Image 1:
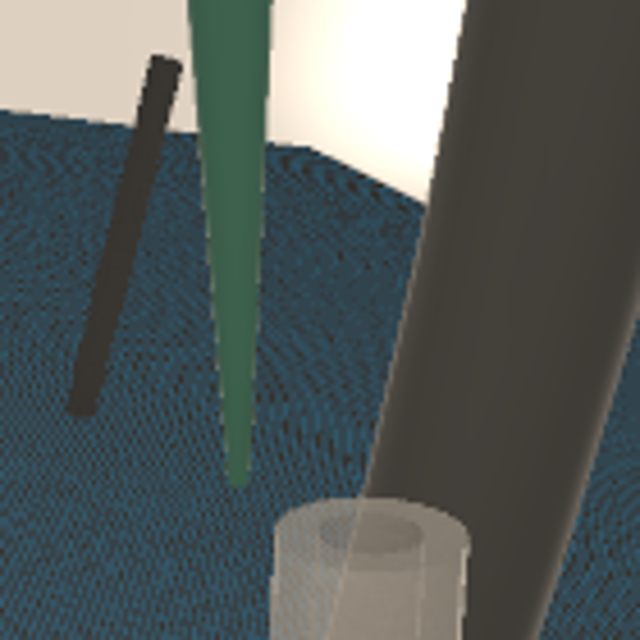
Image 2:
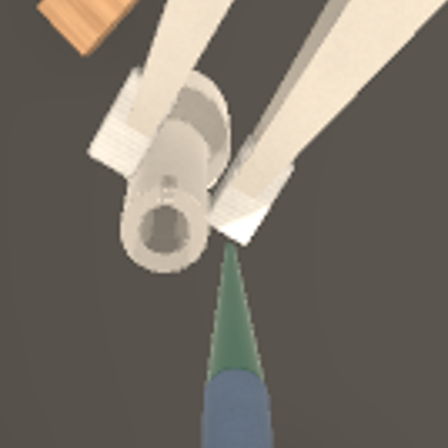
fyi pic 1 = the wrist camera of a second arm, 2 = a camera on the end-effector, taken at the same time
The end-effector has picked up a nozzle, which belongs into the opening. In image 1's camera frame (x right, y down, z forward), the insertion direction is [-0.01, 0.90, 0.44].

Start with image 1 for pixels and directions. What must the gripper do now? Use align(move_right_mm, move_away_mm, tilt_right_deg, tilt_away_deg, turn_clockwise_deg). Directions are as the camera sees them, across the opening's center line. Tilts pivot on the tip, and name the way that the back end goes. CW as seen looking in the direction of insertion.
align(10.4, 4.8, 2, -3, 0)
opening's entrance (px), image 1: (370, 532)
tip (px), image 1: (238, 483)
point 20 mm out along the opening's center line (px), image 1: (382, 286)
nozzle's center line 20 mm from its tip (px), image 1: (233, 216)
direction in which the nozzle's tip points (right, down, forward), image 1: [0.02, 0.92, 0.39]
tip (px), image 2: (230, 247)
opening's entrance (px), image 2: (164, 230)
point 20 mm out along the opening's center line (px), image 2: (160, 266)
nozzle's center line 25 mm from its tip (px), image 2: (232, 308)
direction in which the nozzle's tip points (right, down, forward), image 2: [0.05, -0.46, 0.89]
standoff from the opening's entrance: 5.8 mm
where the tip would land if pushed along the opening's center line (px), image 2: (229, 237)
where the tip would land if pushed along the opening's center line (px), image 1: (238, 553)

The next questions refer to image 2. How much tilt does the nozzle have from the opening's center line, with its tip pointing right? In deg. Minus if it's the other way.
0

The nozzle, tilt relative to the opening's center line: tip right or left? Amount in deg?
0°
